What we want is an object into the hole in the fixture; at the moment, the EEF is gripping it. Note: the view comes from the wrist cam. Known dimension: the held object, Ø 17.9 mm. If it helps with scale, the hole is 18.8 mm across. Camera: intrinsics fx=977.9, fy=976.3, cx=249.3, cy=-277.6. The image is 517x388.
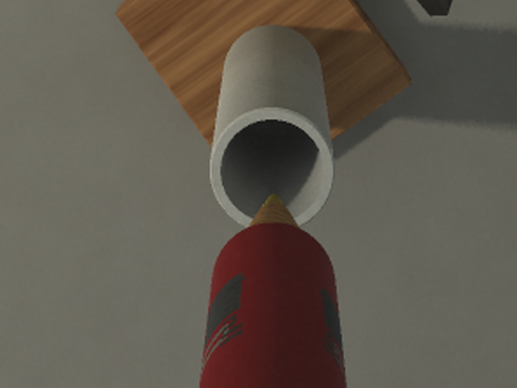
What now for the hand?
It's lined up and straight, so guide it straight in.
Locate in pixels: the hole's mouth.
[272, 171]
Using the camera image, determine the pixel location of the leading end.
[274, 199]
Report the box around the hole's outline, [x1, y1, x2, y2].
[220, 119, 323, 222]
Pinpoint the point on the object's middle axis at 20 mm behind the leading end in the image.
[273, 263]
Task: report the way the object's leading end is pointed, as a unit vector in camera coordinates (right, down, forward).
[0.03, 0.00, 1.00]
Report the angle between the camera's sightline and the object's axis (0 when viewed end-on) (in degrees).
26
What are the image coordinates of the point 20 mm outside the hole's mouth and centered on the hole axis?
[271, 227]
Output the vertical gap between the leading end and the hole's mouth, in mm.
10.7
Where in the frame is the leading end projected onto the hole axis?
[272, 199]
